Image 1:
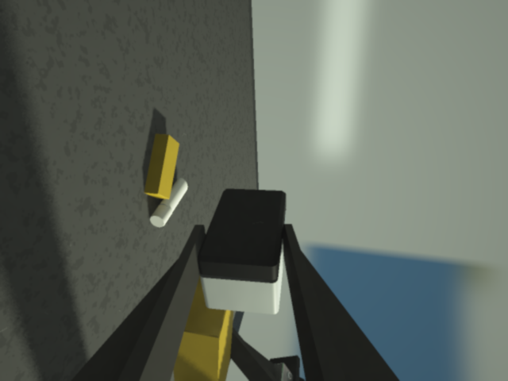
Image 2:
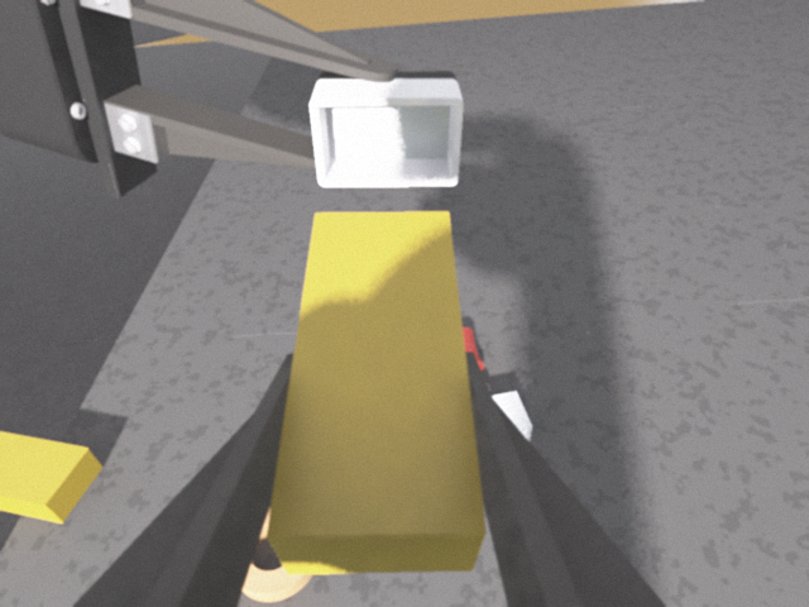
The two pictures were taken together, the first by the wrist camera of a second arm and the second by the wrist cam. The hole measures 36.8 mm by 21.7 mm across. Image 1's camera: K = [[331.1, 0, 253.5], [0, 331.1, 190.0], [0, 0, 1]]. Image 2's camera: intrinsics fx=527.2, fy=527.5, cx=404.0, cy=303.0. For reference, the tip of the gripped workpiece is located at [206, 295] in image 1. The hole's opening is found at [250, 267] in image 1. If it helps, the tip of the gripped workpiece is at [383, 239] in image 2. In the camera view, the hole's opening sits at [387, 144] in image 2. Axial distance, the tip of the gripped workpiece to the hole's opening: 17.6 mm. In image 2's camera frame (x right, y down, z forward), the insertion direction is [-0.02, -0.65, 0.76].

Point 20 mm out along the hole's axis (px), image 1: [252, 300]
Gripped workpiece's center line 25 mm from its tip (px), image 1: [206, 329]
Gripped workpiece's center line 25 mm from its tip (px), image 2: [382, 307]
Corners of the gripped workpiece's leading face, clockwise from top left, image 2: [317, 213], [446, 212], [442, 263], [325, 264]
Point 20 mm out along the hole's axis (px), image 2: [387, 178]
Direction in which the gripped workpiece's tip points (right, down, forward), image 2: [-0.02, -0.74, 0.67]
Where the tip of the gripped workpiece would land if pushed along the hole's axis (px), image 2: [383, 207]
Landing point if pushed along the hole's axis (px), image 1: [200, 266]

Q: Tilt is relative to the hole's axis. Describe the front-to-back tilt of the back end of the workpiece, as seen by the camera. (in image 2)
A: Leaning away from the camera

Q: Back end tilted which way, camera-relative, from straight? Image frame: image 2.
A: Away from the camera.

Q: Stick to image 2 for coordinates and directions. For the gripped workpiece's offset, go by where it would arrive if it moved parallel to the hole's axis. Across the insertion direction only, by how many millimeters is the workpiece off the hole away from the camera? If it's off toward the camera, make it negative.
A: +20 mm

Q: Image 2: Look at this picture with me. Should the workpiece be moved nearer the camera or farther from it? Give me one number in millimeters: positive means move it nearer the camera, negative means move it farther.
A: +20 mm
